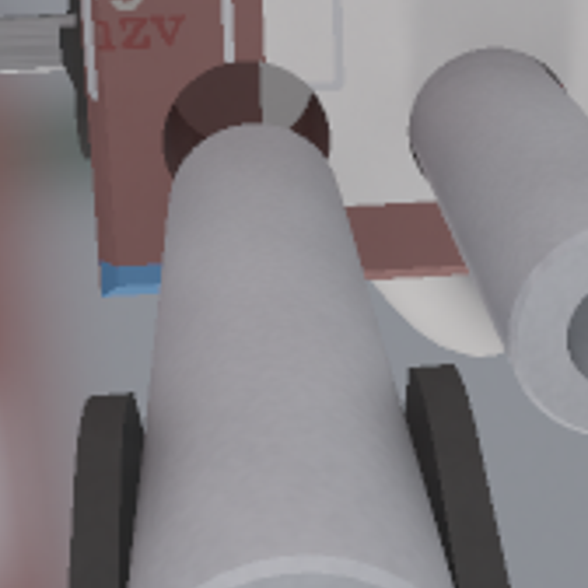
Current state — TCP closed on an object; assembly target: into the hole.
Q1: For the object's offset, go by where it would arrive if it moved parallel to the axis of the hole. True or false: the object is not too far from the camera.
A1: False
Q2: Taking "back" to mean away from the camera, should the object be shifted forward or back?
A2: forward
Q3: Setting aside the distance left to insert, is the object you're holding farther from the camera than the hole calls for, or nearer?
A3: Farther
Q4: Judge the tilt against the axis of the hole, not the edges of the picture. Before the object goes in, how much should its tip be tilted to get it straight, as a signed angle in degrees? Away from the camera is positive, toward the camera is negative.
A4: -2°
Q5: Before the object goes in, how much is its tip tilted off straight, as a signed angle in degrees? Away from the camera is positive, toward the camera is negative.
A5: +2°
